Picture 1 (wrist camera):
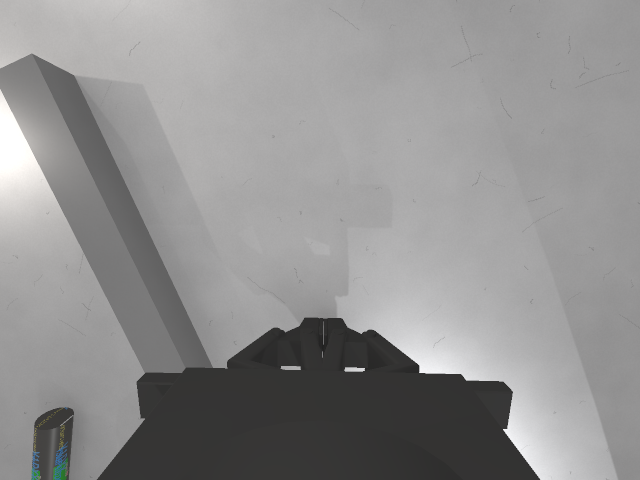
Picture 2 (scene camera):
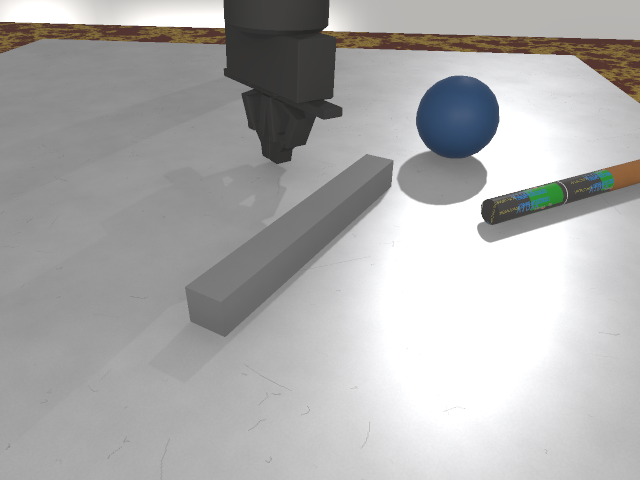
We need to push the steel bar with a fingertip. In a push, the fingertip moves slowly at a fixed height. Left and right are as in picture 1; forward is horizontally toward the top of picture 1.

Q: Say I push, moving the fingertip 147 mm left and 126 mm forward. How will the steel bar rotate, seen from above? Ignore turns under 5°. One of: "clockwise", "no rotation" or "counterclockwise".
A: counterclockwise
